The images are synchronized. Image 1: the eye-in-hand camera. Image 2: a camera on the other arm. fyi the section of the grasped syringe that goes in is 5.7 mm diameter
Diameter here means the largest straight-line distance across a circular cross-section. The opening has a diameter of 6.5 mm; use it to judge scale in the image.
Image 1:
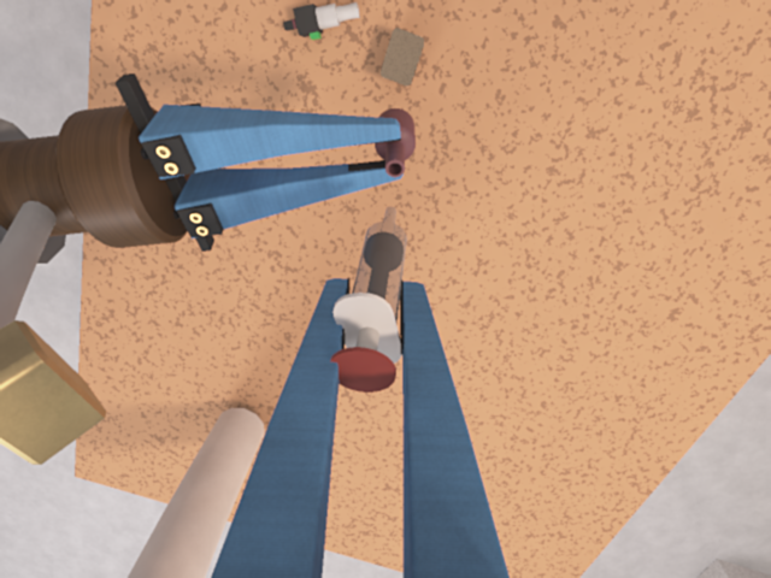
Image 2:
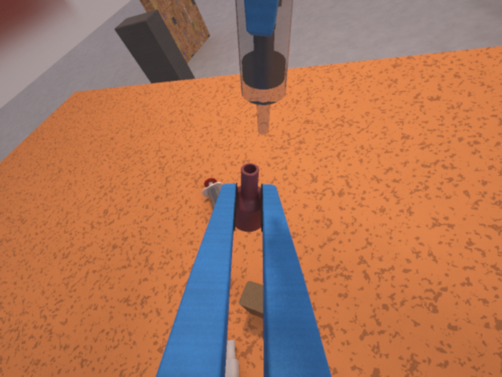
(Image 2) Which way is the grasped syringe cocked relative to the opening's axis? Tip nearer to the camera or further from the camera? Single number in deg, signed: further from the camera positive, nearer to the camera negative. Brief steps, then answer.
If it were straight, the grasped syringe would be seen about 53° from end-on
It's seen about 47° from end-on
Its rear end leans 53 - 47 = 6° nearer to the camera, so its tip points further from the camera
Final answer: +6
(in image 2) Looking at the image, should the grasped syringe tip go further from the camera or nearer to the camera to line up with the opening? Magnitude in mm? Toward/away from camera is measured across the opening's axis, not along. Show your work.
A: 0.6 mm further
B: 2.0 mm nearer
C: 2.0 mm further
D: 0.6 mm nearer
Image 2: tip at x=263, y=131, opening at x=249, y=168
Image 1: tip at x=391, y=210, opening at x=395, y=169
Let g be the gap along the axis, d the offset away from image 2's camera, and s the offset to the right in image 2
s ≈ 5.1 mm
In image 2 it looks 16.2 mm out along the axis: 0.71 g + 0.71 d - 0.02 s = 16.2
In image 1 it looks -1.7 mm across the axis (right is positive): 1.0 d + 0.05 s = -1.7
Solving: g = 24.9 mm, d = -2.0 mm
Final answer: C
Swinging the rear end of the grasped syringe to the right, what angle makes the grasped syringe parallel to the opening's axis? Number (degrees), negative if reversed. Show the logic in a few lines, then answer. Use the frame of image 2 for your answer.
Tip at x=263, y=131
30 mm back along its center line: x=263, y=65
If it were straight, that would be at x=268, y=61
The difference has a component of 4.5 px to the left
At about 2.88 px/mm, that's 4.5 / 2.88 = 1.6 mm
Its rear end leans asin(1.6 / 30) = 3° that way, so its tip points to the right
Final answer: +3
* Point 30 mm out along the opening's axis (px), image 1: x=395, y=207
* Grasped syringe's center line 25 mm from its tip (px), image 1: x=384, y=246
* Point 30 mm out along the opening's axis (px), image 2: x=251, y=118
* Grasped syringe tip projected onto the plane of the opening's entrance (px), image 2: x=260, y=172
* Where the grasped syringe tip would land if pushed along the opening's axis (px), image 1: x=391, y=179
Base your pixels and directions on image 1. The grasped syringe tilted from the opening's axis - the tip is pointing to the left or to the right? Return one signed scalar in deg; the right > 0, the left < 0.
+5
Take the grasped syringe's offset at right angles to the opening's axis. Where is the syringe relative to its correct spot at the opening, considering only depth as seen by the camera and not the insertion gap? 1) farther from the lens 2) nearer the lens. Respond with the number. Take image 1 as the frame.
1
